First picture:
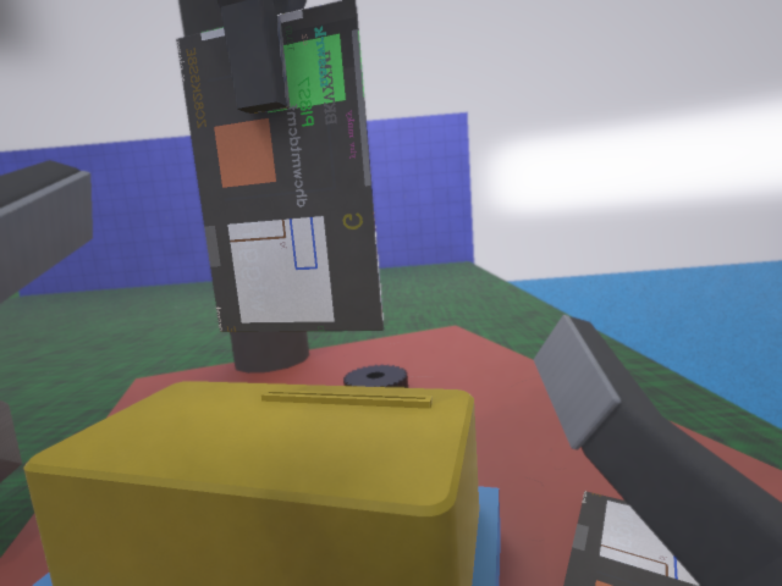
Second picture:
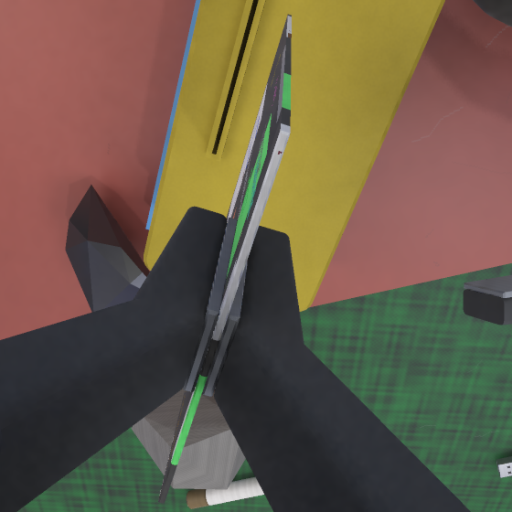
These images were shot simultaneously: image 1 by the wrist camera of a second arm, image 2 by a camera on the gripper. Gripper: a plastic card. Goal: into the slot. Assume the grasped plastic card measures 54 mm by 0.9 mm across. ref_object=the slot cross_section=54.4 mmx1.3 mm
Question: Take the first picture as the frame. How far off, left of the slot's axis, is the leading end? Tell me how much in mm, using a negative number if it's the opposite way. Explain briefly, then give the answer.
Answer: Leading end at (297, 331), slot at (342, 395)
Gap along the axis ≈ 23.9 mm
Pushed straight in, it lands at (306, 405)
Its miss has a component of 37.4 px left
Scale that way ≈ 3.21 px/mm
Offset = 37.4 / 3.21 = 11.7 mm
Final answer: 11.7
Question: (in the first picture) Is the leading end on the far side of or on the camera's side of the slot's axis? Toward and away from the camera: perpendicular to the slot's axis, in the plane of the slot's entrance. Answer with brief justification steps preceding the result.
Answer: Leading end at (297, 331), slot at (342, 395)
Gap along the axis ≈ 23.9 mm
Pushed straight in, it lands at (306, 405)
Its miss has a component of 4.9 px towards the camera
Scale that way ≈ 1.25 px/mm
Offset = 4.9 / 1.25 = 3.9 mm
Final answer: Camera's side
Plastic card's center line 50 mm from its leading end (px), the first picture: (277, 159)
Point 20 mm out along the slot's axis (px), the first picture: (336, 335)
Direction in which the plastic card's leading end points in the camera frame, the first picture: [0.08, 0.98, 0.17]
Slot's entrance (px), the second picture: (238, 63)
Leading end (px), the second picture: (255, 128)
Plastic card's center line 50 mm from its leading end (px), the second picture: (237, 217)
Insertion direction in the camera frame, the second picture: [0.00, -0.53, 0.85]
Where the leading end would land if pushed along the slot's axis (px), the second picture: (260, 103)
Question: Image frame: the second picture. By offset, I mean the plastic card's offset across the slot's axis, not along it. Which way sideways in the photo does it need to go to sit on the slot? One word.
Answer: left
